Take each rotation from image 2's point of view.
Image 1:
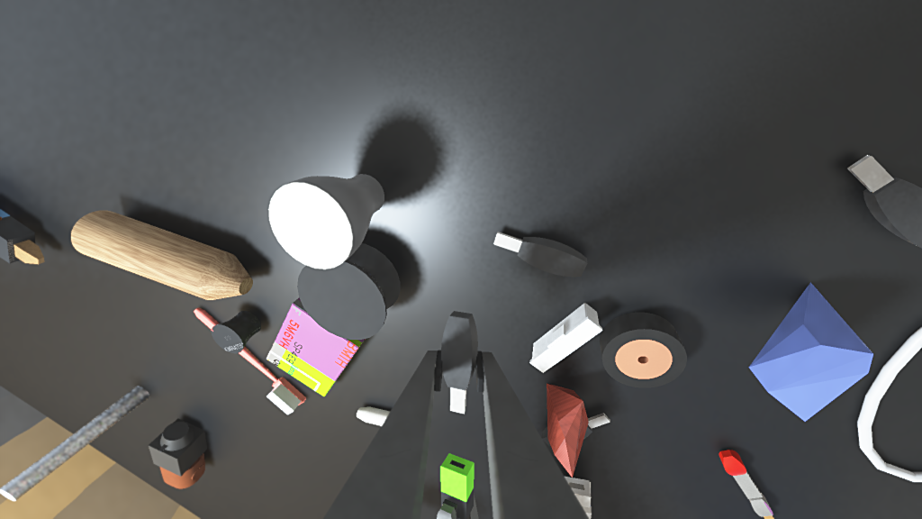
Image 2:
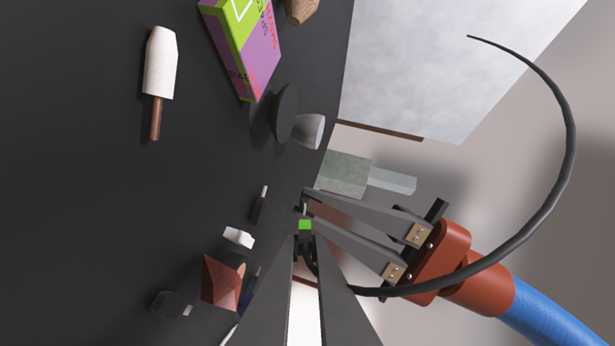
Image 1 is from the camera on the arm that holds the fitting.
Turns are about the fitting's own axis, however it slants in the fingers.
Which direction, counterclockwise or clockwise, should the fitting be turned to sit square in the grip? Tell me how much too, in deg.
clockwise, 17°
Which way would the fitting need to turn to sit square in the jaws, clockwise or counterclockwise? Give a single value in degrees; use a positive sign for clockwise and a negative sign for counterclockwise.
17
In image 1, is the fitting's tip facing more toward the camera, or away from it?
away
